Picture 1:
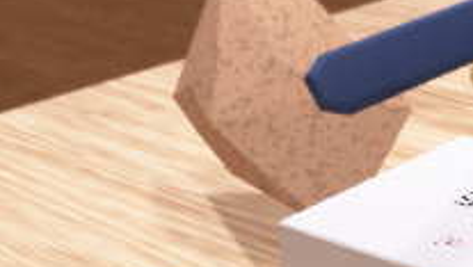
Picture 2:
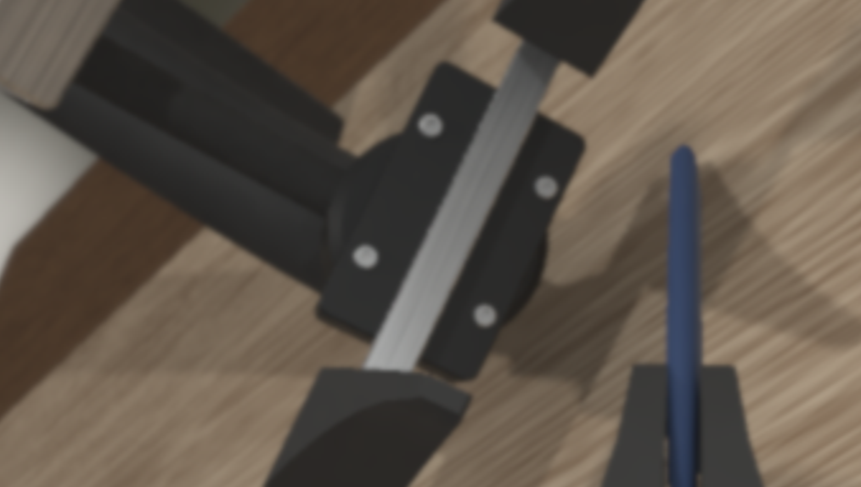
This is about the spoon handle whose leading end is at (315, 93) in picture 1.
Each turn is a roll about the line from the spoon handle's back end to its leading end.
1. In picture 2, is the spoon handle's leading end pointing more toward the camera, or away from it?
Away
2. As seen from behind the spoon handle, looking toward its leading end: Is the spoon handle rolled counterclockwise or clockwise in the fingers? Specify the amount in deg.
7° counterclockwise
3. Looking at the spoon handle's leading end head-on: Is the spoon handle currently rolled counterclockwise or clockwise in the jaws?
Clockwise
